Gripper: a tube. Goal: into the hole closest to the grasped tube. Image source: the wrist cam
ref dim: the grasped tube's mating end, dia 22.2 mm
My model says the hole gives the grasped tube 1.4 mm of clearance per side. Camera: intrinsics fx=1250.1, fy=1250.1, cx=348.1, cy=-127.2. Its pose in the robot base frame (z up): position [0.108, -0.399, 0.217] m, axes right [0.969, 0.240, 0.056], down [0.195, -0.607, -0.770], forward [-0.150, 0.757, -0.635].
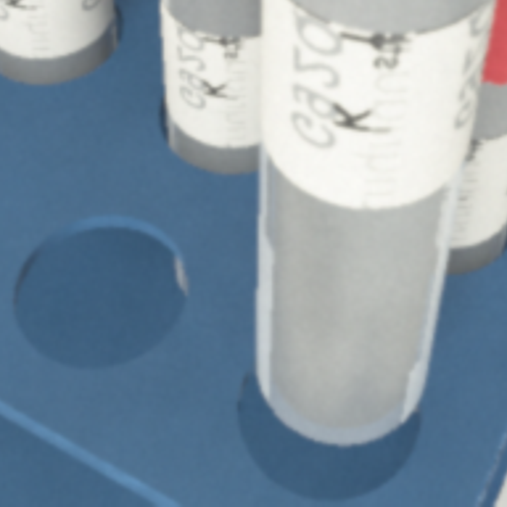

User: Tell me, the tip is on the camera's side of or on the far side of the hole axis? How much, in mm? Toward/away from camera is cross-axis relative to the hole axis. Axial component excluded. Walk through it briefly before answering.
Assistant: Tip at [341, 364], hole at [329, 407]
Gap along the axis ≈ 10.4 mm
Pushed straight in, it lands at [337, 404]
Its miss has a component of 3.4 px away from the camera
Scale that way ≈ 7.05 px/mm
Offset = 3.4 / 7.05 = 0.5 mm
Answer: Far side, 0.5 mm
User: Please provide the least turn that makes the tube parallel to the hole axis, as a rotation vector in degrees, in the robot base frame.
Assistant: [0, 0, 0]
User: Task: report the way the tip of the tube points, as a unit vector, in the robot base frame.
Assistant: [0.00, 0.00, -1.00]
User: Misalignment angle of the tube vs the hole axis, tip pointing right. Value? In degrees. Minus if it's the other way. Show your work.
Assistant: Tip at [341, 364]
50 mm back along its center line: [366, 119]
If it were straight, that would be at [366, 119]
The difference has a component of 0.1 px left
At about 9.43 px/mm, that's 0.1 / 9.43 = 0.0 mm
Its top leans asin(0.0 / 50) = 0° that way
Answer: 0
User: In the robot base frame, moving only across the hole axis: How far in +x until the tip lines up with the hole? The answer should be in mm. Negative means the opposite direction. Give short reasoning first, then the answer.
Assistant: Move right ≈ -1.0 mm, along [0.99, 0.16, 0.00]
Move away from the camera ≈ -0.5 mm, along [-0.16, 0.99, 0.00]
x: -1.0 × 0.99 + -0.5 × -0.16 = -0.9 mm
Answer: -0.9
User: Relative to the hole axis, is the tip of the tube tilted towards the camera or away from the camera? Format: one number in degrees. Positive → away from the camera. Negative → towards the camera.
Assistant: 0
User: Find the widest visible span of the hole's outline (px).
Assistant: 183 px
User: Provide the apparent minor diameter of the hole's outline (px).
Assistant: 176 px
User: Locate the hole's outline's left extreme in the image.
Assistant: [238, 397]
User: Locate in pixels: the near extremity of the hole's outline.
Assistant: [320, 500]
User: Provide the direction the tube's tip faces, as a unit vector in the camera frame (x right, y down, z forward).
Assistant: [-0.06, 0.77, 0.64]
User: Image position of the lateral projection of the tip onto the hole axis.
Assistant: [333, 367]
